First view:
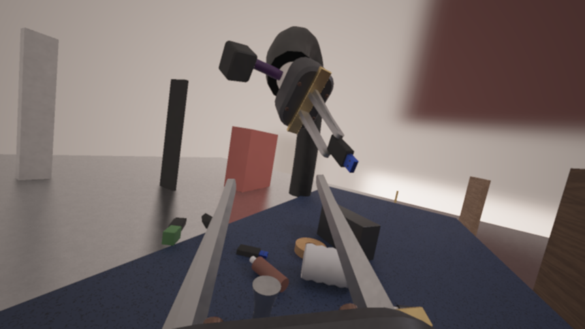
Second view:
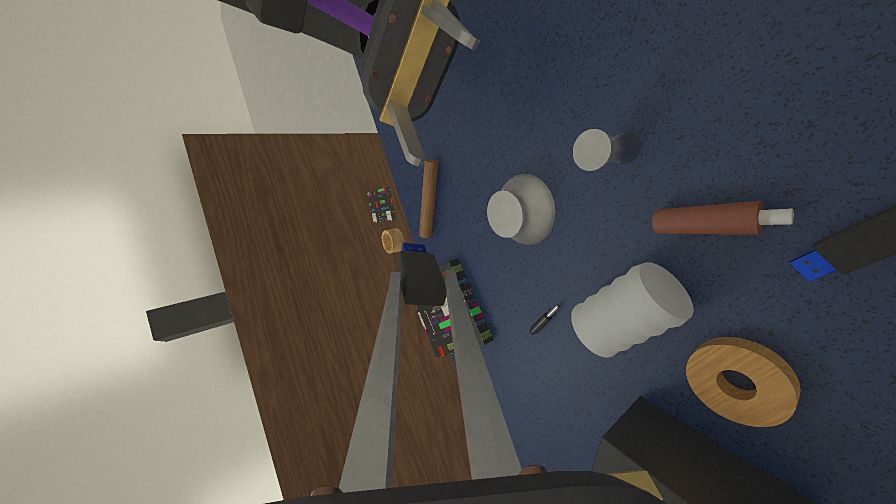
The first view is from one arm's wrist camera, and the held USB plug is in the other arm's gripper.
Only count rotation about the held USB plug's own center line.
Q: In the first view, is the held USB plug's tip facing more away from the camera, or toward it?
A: toward
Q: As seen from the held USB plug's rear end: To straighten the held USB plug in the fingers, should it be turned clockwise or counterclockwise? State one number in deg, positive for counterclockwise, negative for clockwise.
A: +14.0
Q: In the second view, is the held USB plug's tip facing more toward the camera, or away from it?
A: away
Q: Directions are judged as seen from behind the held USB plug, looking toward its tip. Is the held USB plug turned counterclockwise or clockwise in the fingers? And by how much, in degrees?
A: clockwise, 14.0°
